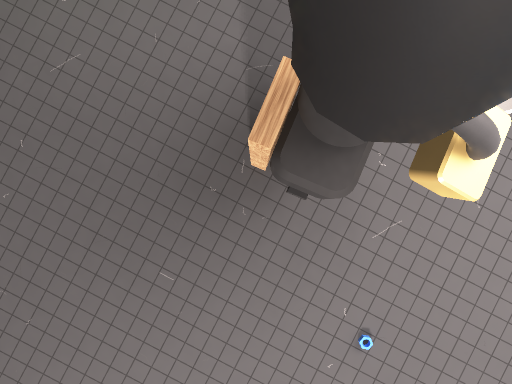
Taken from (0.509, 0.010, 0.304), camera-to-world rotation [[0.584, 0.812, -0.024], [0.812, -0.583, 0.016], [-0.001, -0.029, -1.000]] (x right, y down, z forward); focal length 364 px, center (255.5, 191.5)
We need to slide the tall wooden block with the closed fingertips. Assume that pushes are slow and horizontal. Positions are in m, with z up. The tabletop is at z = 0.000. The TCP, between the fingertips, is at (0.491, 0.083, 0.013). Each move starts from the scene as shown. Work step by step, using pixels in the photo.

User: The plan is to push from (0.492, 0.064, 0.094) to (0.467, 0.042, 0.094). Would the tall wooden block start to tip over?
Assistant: Center of mass: (272, 127)
Path: (313, 125) to (259, 112)
The push is 0.094 m up, and the edge of the base is 0.007 m past the center of mass.
Tipping takes table friction over about 0.1, and most tables have more.
Answer: Yes.

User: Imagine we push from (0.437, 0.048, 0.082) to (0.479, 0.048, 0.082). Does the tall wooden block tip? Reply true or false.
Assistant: Center of mass: (272, 127)
Path: (237, 71) to (277, 127)
The push is 0.082 m up, and the edge of the base is 0.007 m past the center of mass.
Tipping takes table friction over about 0.1, and most tables have more.
Answer: true
